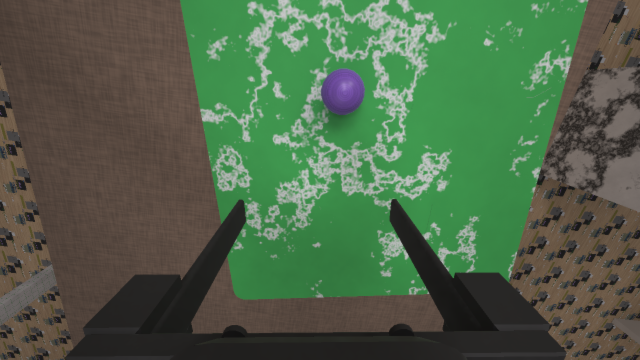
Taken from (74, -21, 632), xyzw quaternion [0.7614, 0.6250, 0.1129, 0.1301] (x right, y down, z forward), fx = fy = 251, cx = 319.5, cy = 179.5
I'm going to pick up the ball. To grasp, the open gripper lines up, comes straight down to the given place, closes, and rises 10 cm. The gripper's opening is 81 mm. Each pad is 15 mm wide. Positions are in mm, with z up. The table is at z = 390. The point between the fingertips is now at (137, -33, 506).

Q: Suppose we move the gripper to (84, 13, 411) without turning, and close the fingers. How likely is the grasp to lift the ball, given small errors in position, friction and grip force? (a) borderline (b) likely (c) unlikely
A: b
